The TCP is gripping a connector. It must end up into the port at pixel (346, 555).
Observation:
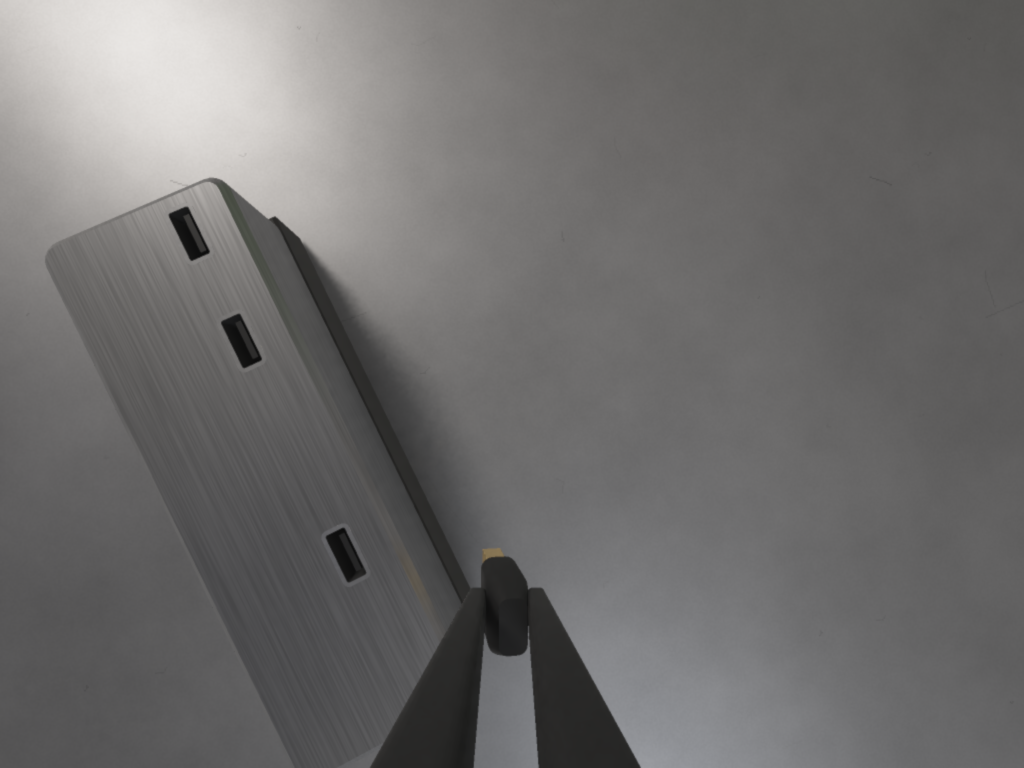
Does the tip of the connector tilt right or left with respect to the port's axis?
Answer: left

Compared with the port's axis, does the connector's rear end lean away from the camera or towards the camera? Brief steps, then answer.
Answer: Tip at (491, 573)
30 mm back along its center line: (513, 626)
If it were straight, that would be at (497, 634)
The difference has a component of 11.9 px towards the camera
At about 5.67 px/mm, that's 11.9 / 5.67 = 2.1 mm
Its rear end leans asin(2.1 / 30) = 4° that way, so its tip points away from the camera
Final answer: towards

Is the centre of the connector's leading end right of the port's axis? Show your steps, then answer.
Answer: Tip at (491, 573), port at (346, 555)
Gap along the axis ≈ 0.6 mm
Pushed straight in, it lands at (491, 572)
Its miss has a component of 143.7 px right
Scale that way ≈ 4.16 px/mm
Offset = 143.7 / 4.16 = 34.5 mm
Final answer: yes

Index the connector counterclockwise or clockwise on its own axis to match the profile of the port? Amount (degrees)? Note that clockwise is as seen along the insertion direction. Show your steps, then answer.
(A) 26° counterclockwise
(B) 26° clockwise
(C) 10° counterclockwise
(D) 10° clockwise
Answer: Across its tip, its midline runs from (482, 574) to (500, 573)
Matched to the port, that would run from (483, 578) to (499, 568)
So it's rolled about 26° clockwise
Final answer: A
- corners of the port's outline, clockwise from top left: (324, 536), (344, 526), (367, 573), (347, 583)
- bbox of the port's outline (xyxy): [324, 526, 367, 583]
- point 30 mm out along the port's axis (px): (300, 610)
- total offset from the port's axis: 35.1 mm
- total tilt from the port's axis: 6°
